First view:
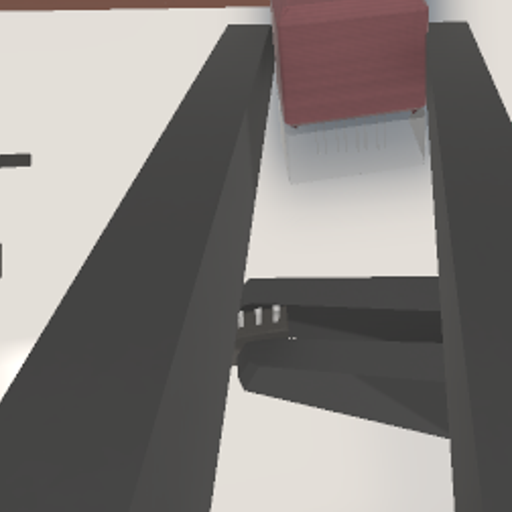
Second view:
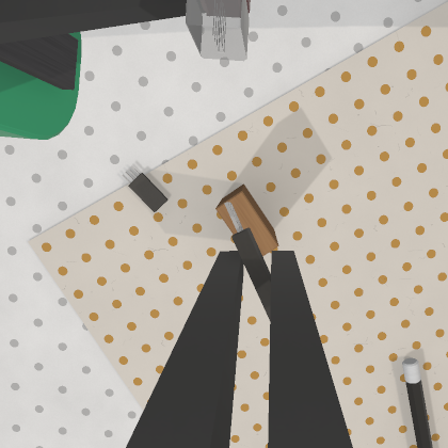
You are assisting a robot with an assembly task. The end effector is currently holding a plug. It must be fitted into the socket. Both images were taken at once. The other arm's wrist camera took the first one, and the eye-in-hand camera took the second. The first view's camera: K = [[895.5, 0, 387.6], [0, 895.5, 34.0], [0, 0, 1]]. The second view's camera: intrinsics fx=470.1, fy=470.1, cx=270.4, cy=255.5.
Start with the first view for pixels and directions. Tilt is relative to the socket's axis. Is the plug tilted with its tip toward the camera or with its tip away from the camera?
It's tilted 28° with its tip toward the camera.
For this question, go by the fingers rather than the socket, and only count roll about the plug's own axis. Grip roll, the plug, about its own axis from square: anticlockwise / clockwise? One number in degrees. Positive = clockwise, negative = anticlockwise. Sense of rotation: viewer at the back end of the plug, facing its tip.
0
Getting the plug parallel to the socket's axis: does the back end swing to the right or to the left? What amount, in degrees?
right, 3°
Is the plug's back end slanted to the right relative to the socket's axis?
no
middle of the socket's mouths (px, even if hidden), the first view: (351, 152)
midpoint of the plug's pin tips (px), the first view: (249, 312)
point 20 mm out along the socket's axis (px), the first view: (355, 265)
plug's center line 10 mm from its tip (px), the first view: (250, 328)
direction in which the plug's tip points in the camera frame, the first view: [0.12, -0.50, -0.86]
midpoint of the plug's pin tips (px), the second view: (227, 202)
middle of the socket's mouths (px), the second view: (218, 44)
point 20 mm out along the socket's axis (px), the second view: (211, 155)
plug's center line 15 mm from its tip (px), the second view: (256, 265)
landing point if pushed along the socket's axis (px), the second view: (236, 71)
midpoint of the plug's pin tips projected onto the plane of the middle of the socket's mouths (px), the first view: (230, 160)
